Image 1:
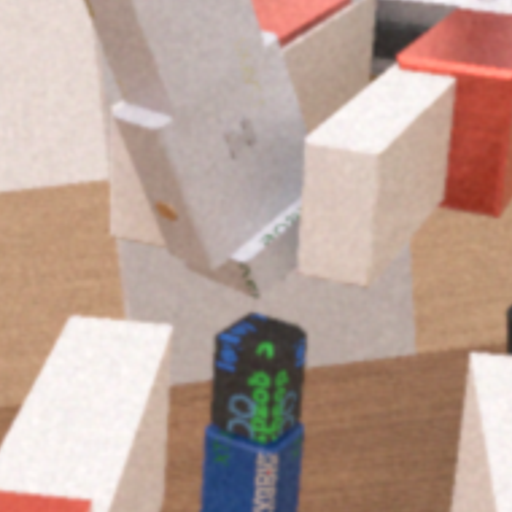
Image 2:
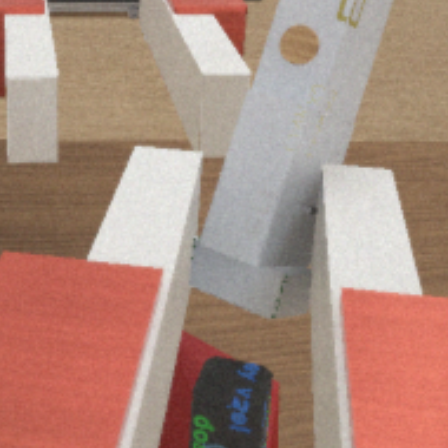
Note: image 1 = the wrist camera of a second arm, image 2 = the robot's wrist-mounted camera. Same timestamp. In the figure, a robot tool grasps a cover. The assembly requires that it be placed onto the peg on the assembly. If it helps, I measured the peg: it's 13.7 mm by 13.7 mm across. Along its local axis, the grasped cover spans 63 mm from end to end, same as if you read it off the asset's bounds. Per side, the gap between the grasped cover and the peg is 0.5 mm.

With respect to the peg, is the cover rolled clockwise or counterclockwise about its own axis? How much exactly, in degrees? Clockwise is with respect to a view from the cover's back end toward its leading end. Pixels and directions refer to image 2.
Clockwise, 17°
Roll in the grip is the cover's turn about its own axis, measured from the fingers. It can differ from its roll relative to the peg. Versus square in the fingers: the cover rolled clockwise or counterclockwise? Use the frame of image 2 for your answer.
Clockwise
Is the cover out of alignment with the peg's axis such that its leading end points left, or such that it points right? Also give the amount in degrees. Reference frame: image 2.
Left, 13°
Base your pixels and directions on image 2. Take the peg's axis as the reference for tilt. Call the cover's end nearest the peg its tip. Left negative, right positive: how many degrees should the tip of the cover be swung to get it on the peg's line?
13°
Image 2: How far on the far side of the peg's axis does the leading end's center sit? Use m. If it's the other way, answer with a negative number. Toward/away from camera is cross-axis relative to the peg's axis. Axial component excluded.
0.0027
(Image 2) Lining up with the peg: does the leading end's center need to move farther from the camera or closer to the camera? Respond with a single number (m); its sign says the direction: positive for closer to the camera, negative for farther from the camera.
0.0027
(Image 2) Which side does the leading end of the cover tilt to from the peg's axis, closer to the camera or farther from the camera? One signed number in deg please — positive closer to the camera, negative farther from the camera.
21
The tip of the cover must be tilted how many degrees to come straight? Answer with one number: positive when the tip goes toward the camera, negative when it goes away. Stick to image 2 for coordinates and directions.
-21°
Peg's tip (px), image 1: (261,327)
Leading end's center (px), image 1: (259,251)
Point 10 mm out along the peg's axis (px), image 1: (265,276)
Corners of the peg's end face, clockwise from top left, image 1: (222,329), (251,311), (301,325), (273,345)
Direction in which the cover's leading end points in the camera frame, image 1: [0.31, 0.77, 0.55]
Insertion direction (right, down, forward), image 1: [-0.04, 0.93, 0.36]
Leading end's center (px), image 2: (243,297)
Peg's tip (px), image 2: (233,376)
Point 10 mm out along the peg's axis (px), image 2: (237,331)
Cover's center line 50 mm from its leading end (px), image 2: (324,42)
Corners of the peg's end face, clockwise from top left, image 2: (213,355), (266,365), (255,398), (200,386)
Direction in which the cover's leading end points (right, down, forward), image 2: [-0.30, 0.95, 0.00]
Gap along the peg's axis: 0.0156 m
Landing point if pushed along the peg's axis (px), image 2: (237,368)
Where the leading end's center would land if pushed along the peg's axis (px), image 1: (253,332)
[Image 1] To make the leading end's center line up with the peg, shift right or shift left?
Right
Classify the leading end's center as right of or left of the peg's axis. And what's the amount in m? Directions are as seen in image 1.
Left, 0.0014 m
